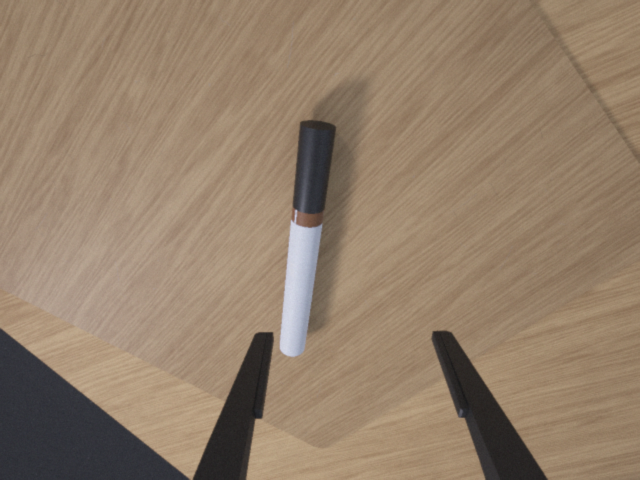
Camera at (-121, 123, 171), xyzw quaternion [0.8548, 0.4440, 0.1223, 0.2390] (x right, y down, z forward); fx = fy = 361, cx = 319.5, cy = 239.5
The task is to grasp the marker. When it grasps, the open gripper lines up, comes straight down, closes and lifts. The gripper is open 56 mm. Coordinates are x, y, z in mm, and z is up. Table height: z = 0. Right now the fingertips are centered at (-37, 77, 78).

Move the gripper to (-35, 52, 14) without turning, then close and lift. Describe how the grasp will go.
It slips out of the fingers as they lift.

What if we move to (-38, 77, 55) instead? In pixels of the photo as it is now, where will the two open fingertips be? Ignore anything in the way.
(278, 292) and (415, 290)

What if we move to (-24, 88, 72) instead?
(318, 329) and (467, 328)

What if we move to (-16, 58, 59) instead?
(275, 348) and (402, 347)

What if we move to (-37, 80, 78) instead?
(279, 332) and (438, 331)
